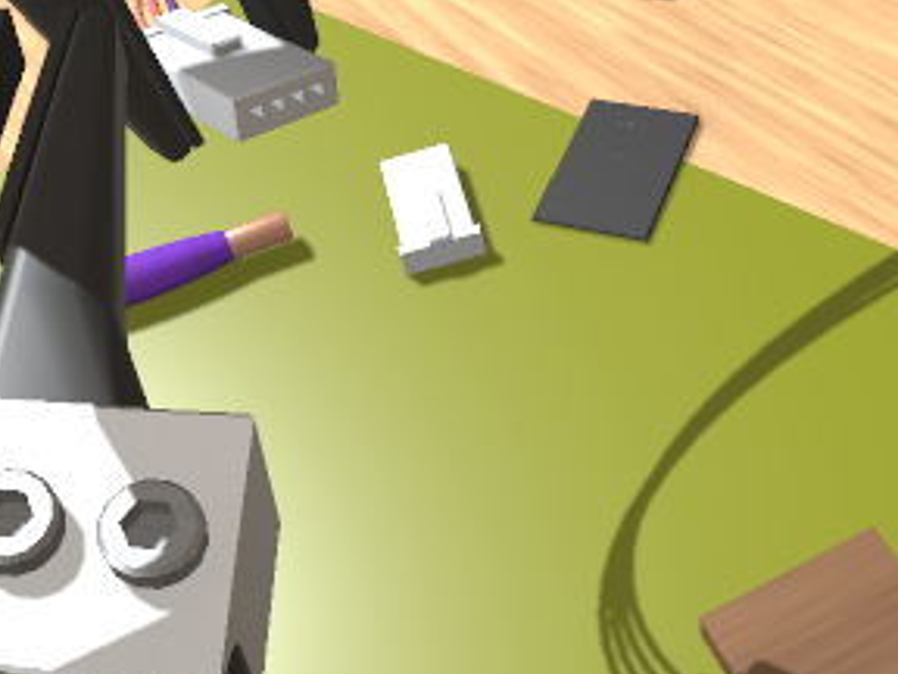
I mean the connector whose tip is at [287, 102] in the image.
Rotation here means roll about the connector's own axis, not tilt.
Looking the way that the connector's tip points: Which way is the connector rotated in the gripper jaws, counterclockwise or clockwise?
counterclockwise
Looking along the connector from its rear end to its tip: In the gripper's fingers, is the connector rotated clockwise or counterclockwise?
counterclockwise
